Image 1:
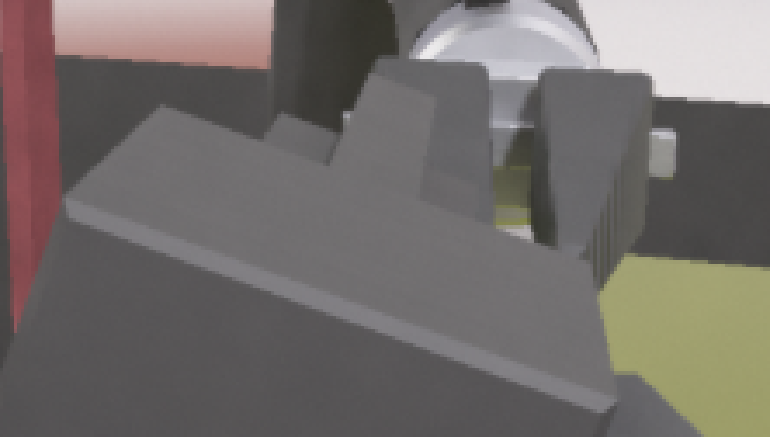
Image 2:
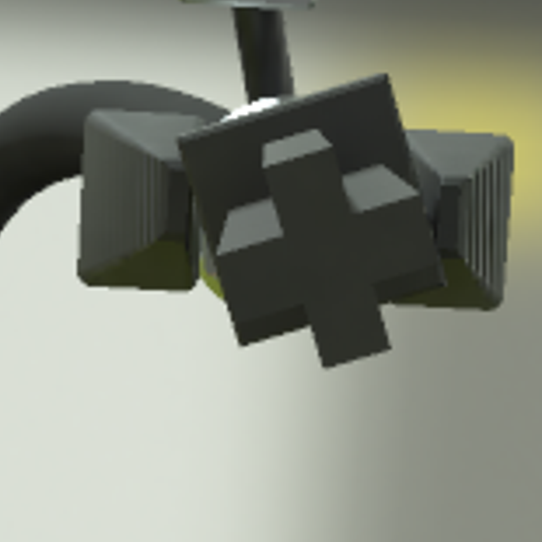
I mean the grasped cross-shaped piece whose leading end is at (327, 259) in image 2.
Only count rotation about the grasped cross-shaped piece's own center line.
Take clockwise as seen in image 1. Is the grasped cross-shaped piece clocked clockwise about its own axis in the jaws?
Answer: yes

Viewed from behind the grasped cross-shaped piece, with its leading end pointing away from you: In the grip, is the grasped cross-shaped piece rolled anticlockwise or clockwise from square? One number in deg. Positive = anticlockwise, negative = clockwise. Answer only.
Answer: -20.4

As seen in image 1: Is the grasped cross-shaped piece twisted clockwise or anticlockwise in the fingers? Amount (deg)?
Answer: 20.4° clockwise
